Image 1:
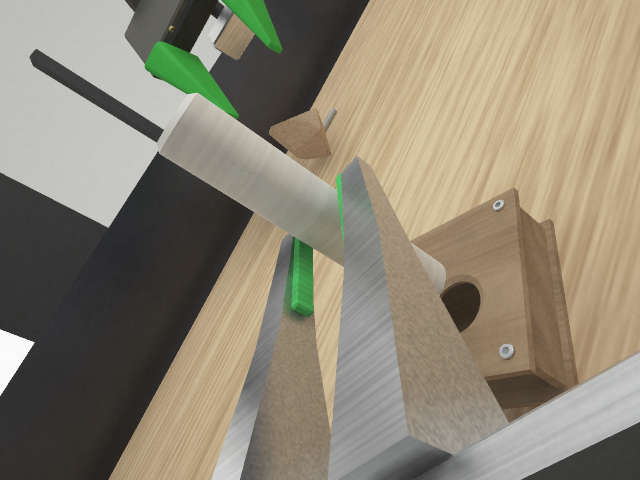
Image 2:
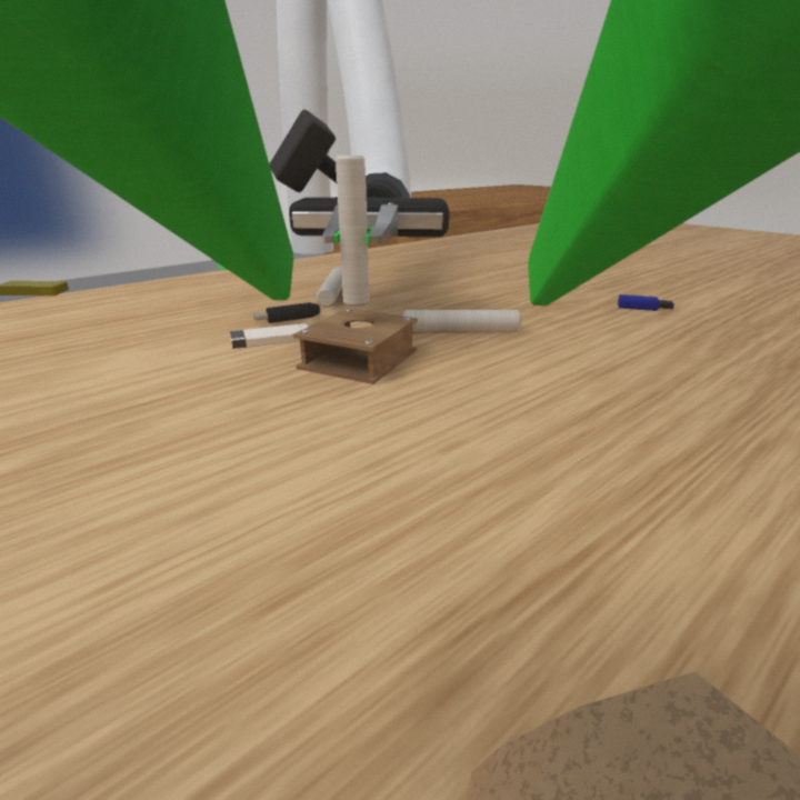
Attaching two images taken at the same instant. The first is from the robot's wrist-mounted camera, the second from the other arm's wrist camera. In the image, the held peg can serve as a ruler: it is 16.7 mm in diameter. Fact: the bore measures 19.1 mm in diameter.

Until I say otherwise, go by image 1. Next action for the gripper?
It's lined up and straight, so guide it straight in.
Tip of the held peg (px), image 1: [427, 287]
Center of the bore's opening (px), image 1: [452, 306]
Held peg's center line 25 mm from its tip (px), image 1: [368, 248]
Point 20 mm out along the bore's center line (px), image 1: [408, 277]
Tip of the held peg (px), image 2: [356, 303]
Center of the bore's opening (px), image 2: [358, 322]
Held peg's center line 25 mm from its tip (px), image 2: [354, 263]
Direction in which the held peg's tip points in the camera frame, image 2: [0.00, 0.90, 0.43]
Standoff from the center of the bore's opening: 12.5 mm
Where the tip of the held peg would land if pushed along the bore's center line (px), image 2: [357, 322]
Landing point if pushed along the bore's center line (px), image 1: [454, 304]
